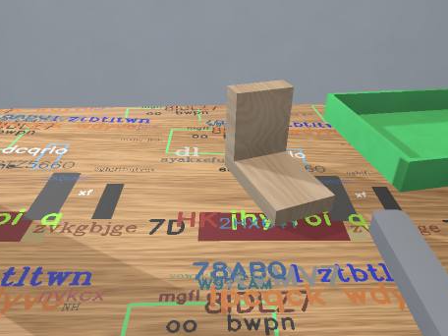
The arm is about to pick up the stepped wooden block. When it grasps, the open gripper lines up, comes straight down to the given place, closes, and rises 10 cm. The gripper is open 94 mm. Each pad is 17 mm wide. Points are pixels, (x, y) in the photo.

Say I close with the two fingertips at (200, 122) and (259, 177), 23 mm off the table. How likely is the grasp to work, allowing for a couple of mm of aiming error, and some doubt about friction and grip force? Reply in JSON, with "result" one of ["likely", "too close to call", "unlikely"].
{"result": "likely"}
